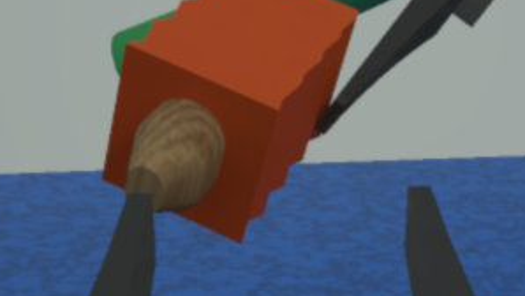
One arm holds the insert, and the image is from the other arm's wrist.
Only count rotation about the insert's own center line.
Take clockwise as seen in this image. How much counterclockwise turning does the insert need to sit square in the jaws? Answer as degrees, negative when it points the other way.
-16

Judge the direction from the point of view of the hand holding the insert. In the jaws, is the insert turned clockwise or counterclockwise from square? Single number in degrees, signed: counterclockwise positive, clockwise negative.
-16

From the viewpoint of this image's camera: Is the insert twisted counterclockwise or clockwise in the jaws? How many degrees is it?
Counterclockwise, 16°
